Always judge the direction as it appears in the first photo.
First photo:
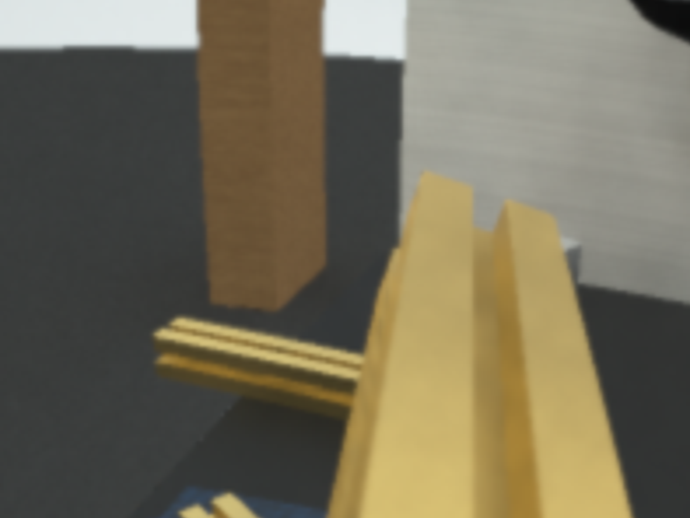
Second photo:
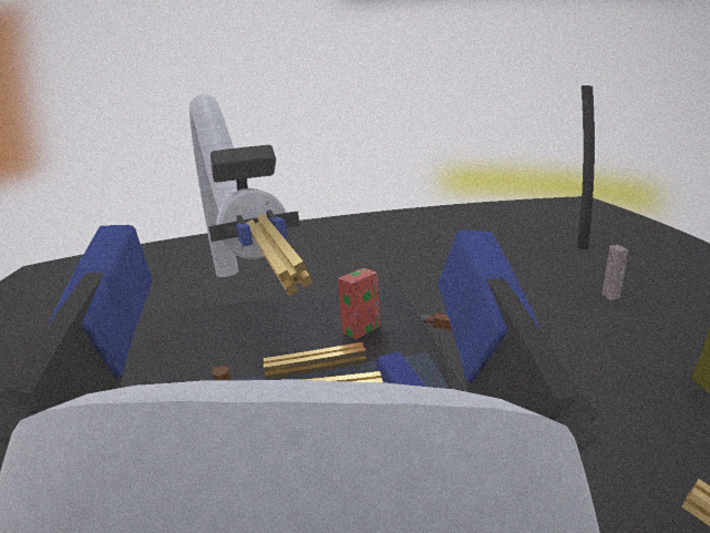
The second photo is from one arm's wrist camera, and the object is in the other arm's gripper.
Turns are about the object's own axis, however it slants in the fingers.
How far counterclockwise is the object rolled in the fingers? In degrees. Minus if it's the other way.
-19
